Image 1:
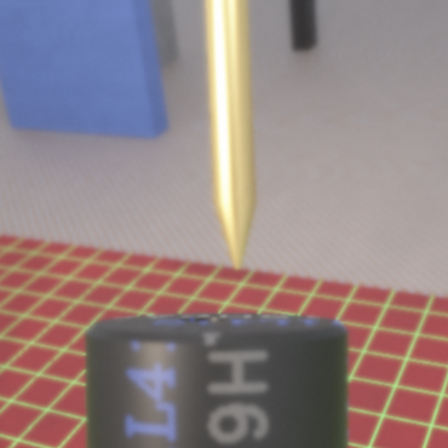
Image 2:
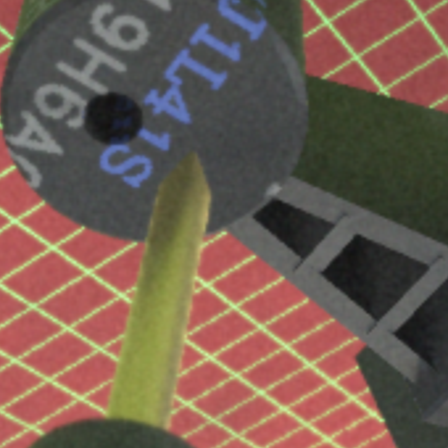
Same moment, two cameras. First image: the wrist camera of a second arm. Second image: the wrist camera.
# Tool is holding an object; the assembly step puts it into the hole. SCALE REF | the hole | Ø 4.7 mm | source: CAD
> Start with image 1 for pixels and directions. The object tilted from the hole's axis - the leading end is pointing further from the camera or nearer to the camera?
nearer

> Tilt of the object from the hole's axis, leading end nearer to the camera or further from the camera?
nearer

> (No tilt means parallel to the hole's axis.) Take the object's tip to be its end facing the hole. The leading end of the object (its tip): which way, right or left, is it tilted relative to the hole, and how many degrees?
Right, 2°

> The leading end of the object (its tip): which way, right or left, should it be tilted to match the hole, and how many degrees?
Left, 2°

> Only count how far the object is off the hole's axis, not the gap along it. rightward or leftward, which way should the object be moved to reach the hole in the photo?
leftward

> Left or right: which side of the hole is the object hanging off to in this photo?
right

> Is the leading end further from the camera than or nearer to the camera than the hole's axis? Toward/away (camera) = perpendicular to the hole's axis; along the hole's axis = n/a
nearer

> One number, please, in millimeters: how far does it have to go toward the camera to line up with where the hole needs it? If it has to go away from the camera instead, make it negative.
-5 mm
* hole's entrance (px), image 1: (203, 319)
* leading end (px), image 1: (237, 268)
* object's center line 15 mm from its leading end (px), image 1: (230, 100)
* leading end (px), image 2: (192, 154)
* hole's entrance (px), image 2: (112, 119)
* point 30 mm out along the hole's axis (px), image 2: (78, 364)
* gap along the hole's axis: 5 mm
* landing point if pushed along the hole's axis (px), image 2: (194, 120)
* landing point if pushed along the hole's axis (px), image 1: (237, 324)

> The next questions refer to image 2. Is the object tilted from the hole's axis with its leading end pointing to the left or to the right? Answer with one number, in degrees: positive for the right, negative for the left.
4

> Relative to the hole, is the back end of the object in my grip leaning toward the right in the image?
No
